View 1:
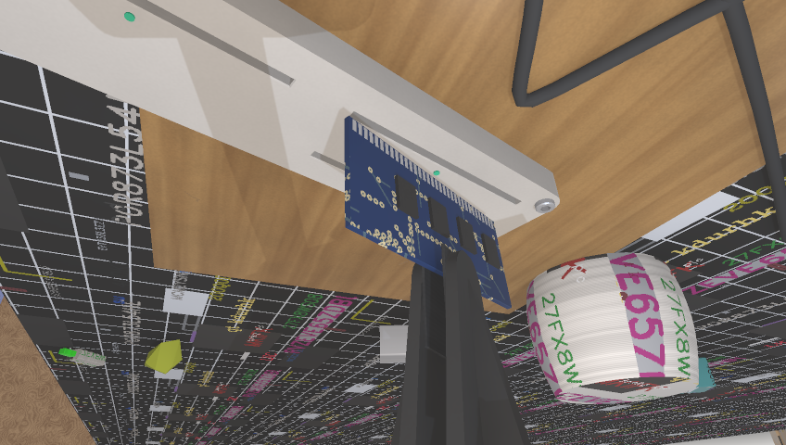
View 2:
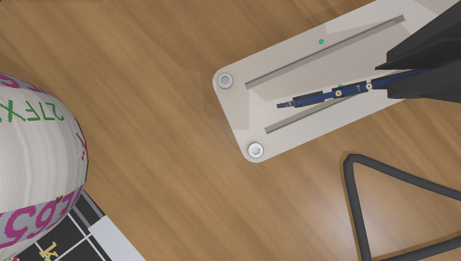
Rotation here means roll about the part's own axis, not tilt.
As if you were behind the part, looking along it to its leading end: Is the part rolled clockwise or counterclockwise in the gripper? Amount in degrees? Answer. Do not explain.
counterclockwise, 12°
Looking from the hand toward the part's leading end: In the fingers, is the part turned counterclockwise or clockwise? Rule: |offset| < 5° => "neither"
counterclockwise
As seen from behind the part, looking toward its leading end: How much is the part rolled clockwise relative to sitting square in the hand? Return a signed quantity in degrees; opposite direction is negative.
-12
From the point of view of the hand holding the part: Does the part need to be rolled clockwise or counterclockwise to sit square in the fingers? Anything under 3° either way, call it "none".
clockwise
